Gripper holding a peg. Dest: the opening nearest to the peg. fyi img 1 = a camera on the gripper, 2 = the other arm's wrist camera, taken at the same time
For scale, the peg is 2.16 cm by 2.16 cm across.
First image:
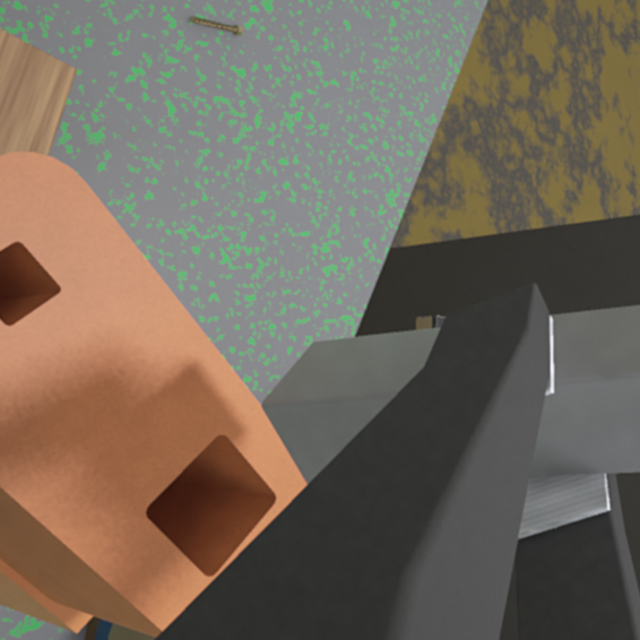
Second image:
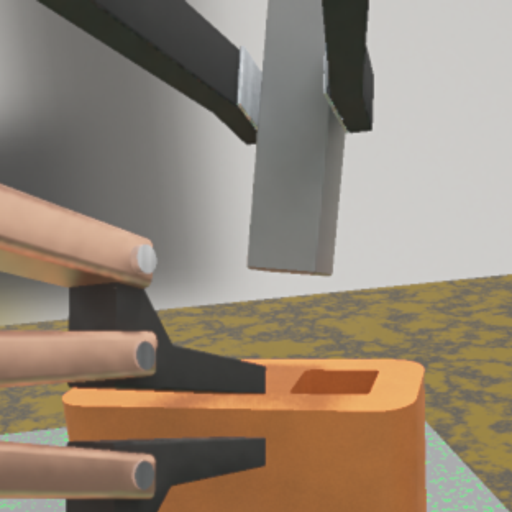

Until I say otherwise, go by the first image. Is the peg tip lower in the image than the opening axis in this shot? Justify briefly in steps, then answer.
Tip at (309, 411), opening at (216, 504)
Gap along the axis ≈ 29.8 mm
Pushed straight in, it lands at (223, 409)
Its miss has a component of 96.4 px toward the top of the picture
Scale that way ≈ 4.54 px/mm
Offset = 96.4 / 4.54 = 21.2 mm
=> no
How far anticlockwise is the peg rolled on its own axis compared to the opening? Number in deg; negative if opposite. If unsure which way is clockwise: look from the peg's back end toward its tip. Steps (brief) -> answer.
Across its tip, its midline runs from (287, 373) to (328, 447)
Matched to the opening, that would run from (286, 375) to (330, 445)
So it's rolled about 4° clockwise
=> -4
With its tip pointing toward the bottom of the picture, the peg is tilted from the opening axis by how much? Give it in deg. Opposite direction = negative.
7
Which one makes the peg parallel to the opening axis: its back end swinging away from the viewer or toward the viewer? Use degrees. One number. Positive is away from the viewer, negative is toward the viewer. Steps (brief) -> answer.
Tip at (309, 411)
50 mm back along its center line: (533, 394)
If it were straight, that would be at (502, 418)
The difference has a component of 36.5 px away from the viewer
At about 3.34 px/mm, that's 36.5 / 3.34 = 10.9 mm
Its back end leans asin(10.9 / 50) = 13° that way, so its tip points toward the viewer
=> -13
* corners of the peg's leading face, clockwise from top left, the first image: (312, 345), (349, 417), (305, 481), (260, 405)
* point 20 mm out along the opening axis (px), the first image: (272, 513)
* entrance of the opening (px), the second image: (335, 381)
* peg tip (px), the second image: (290, 273)
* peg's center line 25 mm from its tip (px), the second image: (297, 189)
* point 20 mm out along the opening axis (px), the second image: (332, 315)
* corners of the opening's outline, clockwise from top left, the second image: (305, 369), (380, 369), (369, 395), (287, 393)
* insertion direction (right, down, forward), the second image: [0.07, 0.95, 0.31]
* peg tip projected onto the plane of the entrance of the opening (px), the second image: (296, 366)
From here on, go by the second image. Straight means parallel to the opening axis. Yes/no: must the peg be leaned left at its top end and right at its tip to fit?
yes
